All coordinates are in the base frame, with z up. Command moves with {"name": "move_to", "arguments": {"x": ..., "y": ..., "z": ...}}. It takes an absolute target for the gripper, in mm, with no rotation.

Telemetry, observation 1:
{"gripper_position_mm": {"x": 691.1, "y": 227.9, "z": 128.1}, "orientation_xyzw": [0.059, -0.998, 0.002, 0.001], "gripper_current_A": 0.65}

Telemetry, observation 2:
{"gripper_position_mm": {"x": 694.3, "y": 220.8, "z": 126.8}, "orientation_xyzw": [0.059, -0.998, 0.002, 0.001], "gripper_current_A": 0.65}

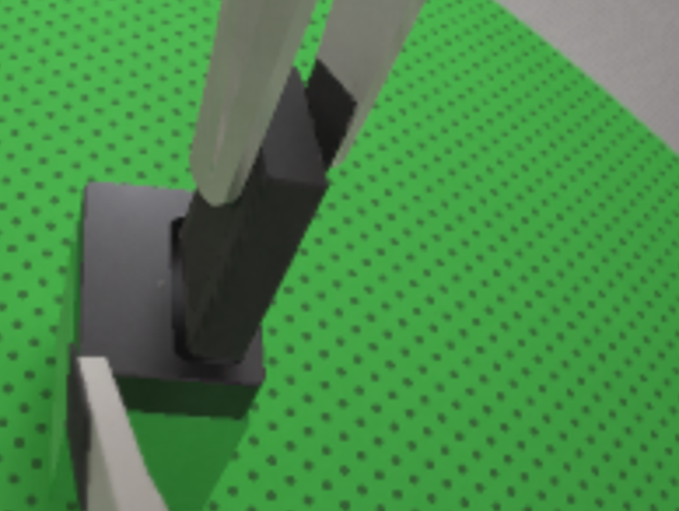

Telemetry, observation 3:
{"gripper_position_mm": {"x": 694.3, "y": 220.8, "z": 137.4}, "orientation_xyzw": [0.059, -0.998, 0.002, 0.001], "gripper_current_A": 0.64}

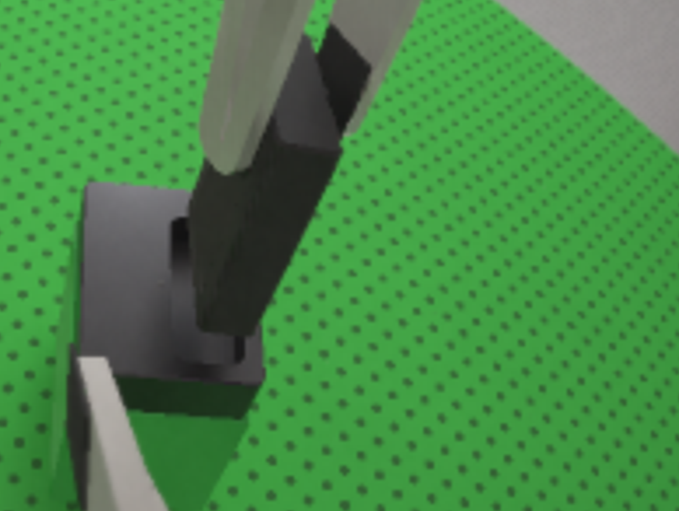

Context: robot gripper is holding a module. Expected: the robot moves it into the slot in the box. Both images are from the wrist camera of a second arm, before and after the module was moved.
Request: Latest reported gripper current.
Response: 0.64 A
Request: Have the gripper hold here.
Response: {"name": "move_to", "arguments": {"x": 694.3, "y": 220.8, "z": 137.4}}
